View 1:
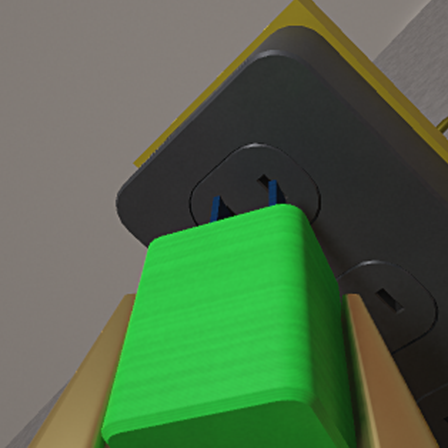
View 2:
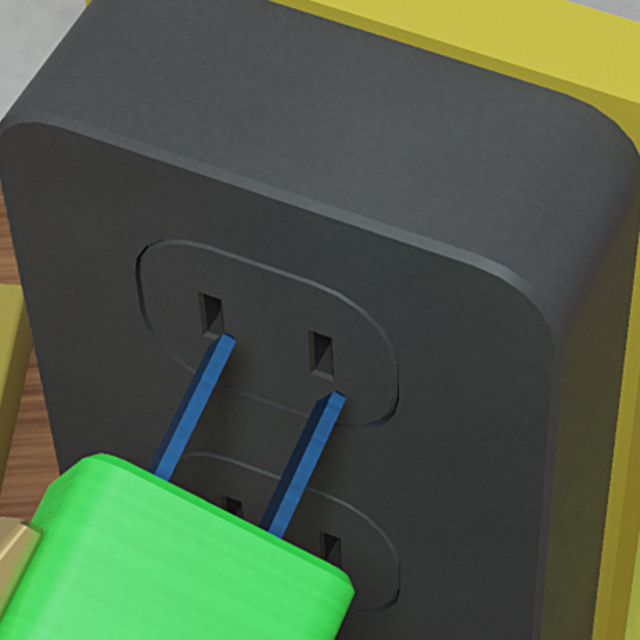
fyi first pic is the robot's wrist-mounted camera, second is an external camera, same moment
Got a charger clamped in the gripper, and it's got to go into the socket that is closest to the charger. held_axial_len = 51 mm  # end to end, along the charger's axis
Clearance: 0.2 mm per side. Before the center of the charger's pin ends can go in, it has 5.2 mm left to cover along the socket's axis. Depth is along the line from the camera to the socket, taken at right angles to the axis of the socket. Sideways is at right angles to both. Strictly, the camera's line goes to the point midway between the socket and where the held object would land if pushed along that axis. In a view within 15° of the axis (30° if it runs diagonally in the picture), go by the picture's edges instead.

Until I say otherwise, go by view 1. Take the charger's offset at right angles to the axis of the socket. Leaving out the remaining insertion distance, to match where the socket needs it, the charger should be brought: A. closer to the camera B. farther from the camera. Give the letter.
B

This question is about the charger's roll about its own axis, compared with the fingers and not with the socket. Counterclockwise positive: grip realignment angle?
-21°

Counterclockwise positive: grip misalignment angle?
+21°

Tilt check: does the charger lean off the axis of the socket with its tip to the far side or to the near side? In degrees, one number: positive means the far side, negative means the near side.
-7

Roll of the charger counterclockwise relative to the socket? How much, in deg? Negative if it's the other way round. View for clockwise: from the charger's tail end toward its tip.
-27

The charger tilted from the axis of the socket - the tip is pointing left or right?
Left

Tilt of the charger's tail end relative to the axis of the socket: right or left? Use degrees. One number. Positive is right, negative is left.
+15

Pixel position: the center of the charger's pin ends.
(250, 197)

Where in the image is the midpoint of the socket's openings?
(253, 204)

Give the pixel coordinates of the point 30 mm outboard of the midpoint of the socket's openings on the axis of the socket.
(212, 294)

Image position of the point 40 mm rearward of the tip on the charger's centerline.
(240, 381)

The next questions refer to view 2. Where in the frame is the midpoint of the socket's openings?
(266, 336)

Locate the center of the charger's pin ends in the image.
(278, 368)

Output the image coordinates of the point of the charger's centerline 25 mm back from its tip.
(173, 589)

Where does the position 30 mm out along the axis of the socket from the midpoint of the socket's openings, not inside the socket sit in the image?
(131, 560)

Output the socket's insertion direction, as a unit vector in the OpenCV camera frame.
[0.38, -0.70, 0.60]

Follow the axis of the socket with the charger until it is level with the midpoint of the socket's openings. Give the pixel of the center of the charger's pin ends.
(300, 331)

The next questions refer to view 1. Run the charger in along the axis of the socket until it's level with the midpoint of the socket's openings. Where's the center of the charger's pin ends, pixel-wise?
(255, 185)

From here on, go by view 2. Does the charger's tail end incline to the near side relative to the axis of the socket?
No

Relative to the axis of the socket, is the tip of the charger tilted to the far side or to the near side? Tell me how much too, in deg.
Near side, 16°
